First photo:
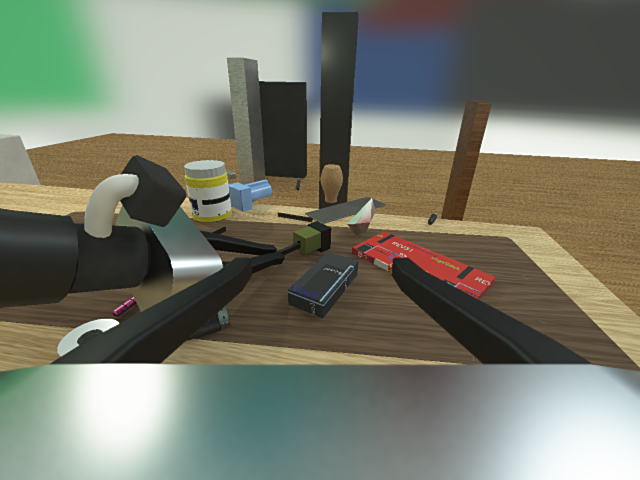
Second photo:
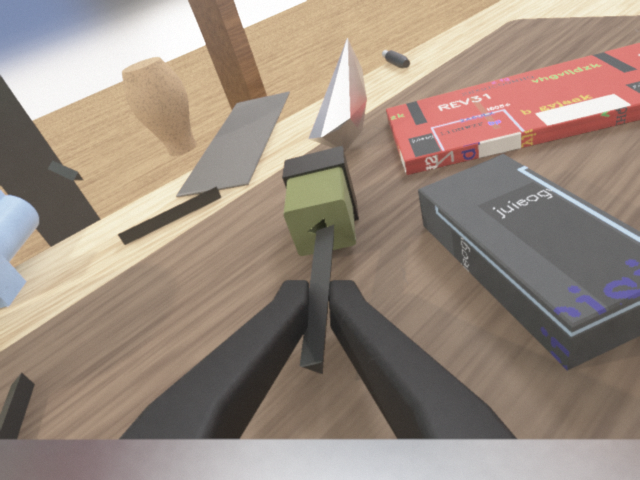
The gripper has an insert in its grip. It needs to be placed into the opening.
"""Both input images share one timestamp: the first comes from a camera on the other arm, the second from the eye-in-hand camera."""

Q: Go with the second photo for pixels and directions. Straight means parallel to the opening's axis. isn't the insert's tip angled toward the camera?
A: yes
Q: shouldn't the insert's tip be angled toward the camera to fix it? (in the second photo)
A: no
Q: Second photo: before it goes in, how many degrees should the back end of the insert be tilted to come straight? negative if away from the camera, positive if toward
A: +7°
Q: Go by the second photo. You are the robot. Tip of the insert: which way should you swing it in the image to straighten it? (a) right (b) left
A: b
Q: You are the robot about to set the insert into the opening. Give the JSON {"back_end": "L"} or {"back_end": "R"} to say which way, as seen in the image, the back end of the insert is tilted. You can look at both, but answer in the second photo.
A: {"back_end": "L"}
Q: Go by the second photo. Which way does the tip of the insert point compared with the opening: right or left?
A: Right
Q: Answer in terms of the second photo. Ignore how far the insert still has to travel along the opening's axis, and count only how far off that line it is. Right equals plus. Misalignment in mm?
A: 2.8 mm
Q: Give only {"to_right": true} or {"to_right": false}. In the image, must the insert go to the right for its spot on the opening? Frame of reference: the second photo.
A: {"to_right": false}
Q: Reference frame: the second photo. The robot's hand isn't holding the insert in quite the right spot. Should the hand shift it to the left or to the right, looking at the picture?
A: It should shift it to the left.
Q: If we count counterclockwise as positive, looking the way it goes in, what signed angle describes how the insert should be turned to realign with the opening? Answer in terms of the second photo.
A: 15°
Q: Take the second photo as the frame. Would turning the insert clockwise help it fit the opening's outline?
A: No.
